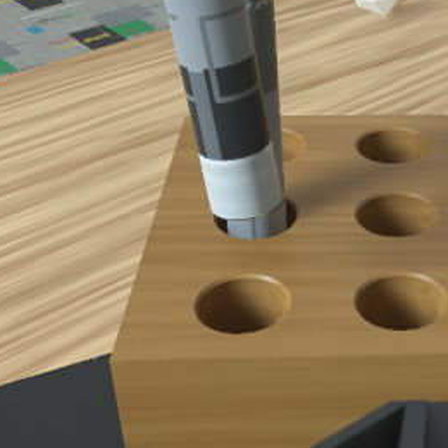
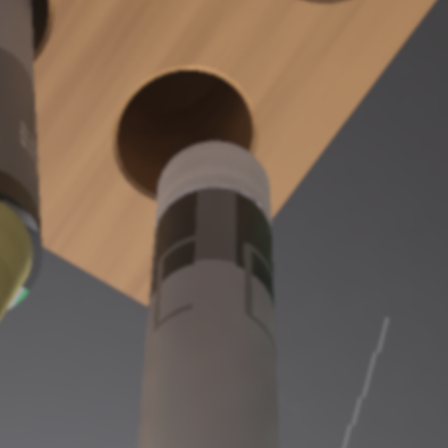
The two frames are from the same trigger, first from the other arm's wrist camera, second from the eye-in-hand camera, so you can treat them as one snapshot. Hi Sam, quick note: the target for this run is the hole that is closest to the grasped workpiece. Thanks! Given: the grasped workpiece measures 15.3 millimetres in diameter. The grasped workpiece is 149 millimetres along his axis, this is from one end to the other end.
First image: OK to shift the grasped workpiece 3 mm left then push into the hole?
No. Swing the grasped workpiece's rear end 5.9° right and 4.1° to the near side, pivoting on its leading end. Then make that move, and slide it straight in.
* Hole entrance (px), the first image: (242, 302)
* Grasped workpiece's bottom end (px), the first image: (247, 204)
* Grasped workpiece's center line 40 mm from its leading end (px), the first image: (211, 31)
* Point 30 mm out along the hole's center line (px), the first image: (233, 193)
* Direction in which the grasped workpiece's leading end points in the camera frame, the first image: [0.08, 0.88, 0.48]
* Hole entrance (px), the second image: (185, 137)
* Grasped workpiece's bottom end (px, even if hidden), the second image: (213, 190)
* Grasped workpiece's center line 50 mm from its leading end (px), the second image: (209, 382)
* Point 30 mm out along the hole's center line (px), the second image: (204, 215)
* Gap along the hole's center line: 27 mm
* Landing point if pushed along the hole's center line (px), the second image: (195, 122)
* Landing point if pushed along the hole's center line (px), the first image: (254, 302)
